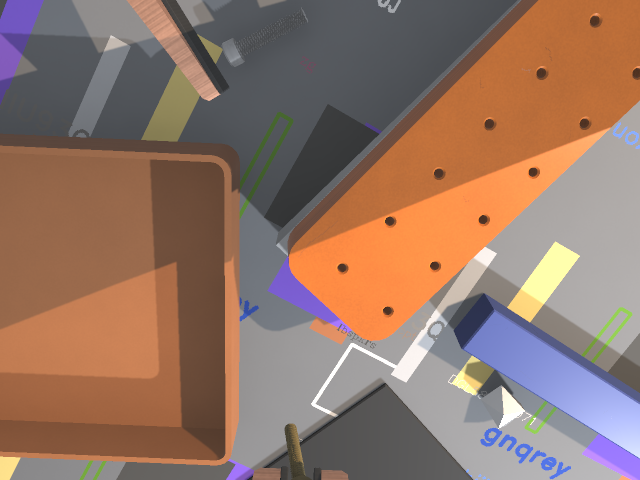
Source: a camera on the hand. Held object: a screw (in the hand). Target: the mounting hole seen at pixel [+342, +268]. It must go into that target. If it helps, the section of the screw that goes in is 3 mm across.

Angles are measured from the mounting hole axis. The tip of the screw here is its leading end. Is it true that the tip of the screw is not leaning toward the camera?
No
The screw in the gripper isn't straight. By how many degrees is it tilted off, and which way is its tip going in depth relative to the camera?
2°, tip toward the camera
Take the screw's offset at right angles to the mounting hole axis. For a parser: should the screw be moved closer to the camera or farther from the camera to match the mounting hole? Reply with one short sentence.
It should be moved closer to the camera.
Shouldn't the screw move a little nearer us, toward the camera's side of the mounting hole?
Yes
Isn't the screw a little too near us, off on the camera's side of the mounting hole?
No
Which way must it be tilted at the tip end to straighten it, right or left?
right
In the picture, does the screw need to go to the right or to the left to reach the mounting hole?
It needs to go to the right.
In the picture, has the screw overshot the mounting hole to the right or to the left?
It has overshot to the left.
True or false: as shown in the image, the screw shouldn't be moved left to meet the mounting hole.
True
